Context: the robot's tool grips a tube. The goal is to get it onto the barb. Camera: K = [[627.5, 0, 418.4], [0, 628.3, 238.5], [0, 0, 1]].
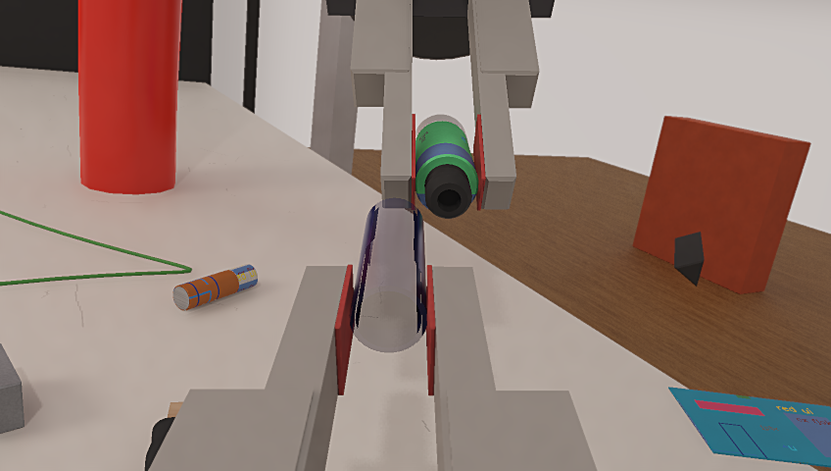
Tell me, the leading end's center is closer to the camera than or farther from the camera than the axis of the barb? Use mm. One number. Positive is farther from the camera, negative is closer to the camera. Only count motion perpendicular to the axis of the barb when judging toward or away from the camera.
6
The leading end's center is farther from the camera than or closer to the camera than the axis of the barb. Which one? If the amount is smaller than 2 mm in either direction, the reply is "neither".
Farther
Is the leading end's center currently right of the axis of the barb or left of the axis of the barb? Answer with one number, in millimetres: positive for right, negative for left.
-15
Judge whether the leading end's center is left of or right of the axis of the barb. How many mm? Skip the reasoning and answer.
15 mm left
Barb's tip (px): [449, 200]
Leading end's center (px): [394, 224]
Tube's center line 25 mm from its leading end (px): [392, 265]
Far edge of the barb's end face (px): [449, 218]
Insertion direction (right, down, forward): [-0.01, -0.41, 0.91]
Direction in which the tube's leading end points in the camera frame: [-0.01, -0.41, 0.91]
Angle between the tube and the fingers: 0.0°
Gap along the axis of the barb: 1 mm
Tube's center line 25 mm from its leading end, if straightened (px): [392, 265]
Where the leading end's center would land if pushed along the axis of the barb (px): [394, 223]
